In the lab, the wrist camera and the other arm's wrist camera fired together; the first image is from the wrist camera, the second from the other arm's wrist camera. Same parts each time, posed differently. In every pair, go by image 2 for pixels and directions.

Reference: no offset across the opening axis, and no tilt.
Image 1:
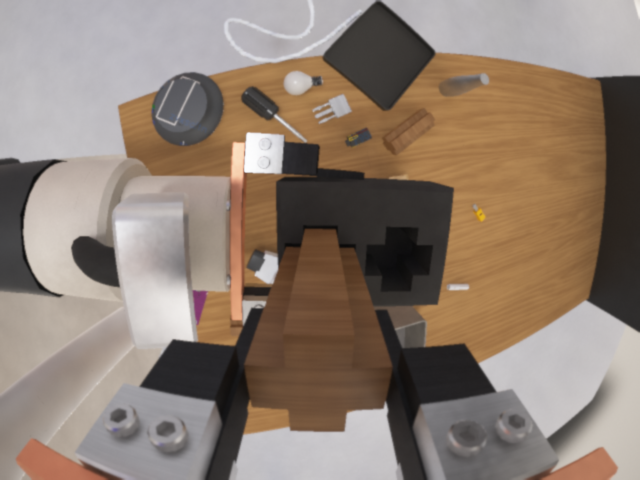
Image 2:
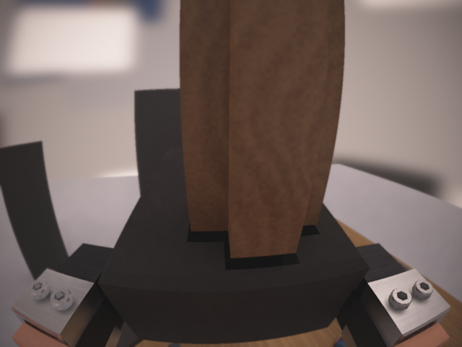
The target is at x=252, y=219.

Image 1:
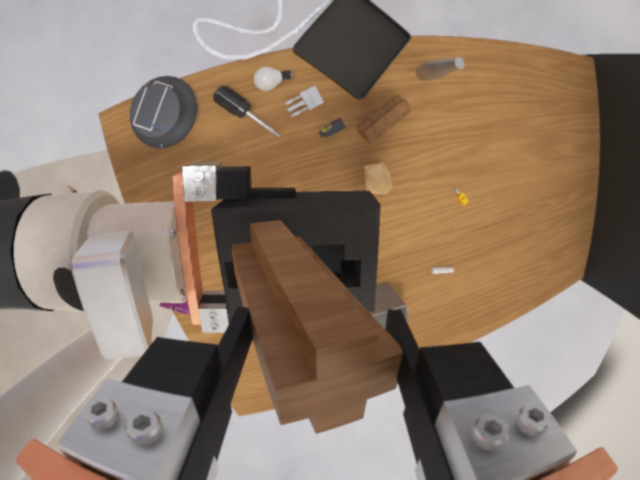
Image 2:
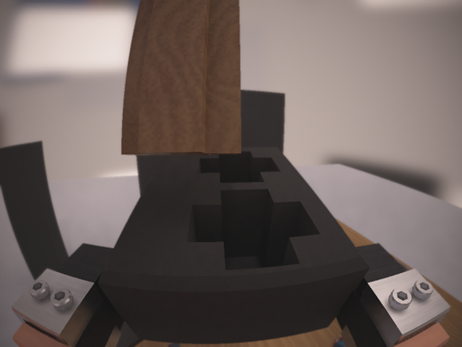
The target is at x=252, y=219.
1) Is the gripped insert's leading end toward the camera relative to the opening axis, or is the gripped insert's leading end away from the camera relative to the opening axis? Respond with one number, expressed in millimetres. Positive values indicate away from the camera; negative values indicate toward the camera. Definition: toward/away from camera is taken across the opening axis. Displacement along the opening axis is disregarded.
10.0
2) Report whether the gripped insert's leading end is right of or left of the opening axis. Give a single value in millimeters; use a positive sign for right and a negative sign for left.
-17.5
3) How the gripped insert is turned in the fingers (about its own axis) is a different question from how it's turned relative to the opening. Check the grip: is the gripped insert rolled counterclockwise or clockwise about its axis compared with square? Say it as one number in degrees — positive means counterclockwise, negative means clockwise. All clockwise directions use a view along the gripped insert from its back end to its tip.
0.0
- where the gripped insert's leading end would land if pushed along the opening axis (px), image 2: x=186, y=200
